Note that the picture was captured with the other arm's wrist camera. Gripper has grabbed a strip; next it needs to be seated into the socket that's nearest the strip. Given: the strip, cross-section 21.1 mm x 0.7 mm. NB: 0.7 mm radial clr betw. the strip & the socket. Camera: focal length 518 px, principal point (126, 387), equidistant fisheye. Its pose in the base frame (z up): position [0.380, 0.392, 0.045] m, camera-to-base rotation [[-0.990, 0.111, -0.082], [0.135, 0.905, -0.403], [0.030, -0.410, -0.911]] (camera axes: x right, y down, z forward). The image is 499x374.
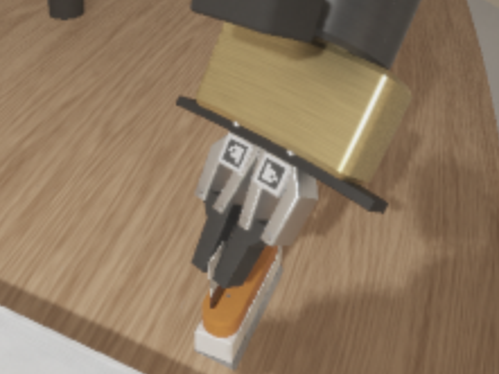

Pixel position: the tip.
(218, 296)
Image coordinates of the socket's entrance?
(221, 293)
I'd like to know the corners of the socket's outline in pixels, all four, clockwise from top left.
(227, 279), (230, 280), (215, 308), (211, 307)
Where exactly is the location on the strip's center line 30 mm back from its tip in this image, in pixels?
(217, 256)
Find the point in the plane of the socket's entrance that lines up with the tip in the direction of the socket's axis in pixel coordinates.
(218, 297)
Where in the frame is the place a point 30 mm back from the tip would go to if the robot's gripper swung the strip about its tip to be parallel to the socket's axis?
(219, 260)
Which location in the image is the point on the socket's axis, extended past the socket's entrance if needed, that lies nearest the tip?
(221, 292)
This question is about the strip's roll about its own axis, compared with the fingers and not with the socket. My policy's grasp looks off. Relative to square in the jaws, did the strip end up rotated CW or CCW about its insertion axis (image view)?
CCW
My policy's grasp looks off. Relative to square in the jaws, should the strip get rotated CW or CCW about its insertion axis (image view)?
CW
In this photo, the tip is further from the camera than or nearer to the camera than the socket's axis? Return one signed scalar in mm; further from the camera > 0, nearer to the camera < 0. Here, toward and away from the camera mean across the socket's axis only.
-2.7
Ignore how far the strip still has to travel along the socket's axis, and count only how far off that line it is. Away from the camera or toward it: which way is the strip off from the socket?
toward
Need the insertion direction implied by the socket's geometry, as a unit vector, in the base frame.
[-0.15, 0.11, -0.98]
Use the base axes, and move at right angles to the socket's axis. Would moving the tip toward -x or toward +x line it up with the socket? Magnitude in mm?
-x, 2.0 mm
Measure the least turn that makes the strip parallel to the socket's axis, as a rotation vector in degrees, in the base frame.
[-6, 0, 1]
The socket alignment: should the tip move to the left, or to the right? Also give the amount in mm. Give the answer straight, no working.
right, 1.4 mm
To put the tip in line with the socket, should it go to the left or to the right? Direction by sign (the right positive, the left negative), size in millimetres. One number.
1.4
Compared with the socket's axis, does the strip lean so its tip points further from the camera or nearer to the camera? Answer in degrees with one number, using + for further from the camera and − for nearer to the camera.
-6
